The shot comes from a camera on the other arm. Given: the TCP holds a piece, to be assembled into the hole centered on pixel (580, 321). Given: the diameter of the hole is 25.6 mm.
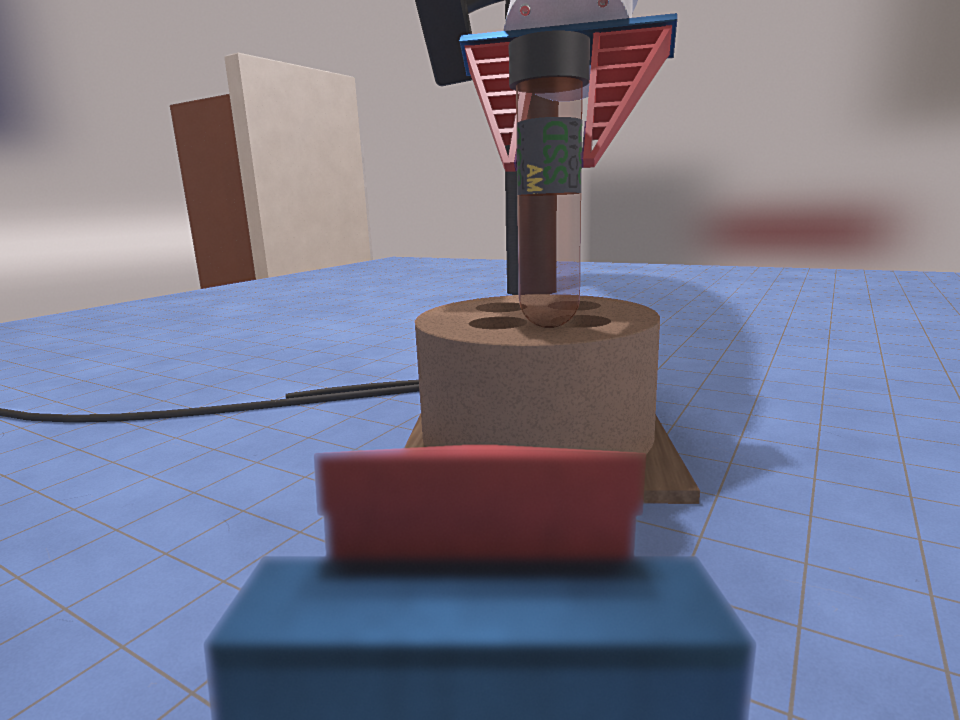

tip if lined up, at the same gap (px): (580, 320)
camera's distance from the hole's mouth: 25.3 cm
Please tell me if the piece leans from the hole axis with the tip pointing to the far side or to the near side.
near side
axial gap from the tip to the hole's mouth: 0.3 mm
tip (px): (549, 327)
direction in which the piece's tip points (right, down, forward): [0.03, 0.97, 0.24]
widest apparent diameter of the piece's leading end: 12 px
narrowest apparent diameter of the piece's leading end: 2 px
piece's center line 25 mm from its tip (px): (549, 265)
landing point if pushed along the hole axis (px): (549, 327)
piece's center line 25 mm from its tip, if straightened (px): (549, 265)
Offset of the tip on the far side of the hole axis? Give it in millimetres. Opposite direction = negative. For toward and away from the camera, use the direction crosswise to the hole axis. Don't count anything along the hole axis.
-12.4
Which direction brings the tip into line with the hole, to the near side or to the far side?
far side
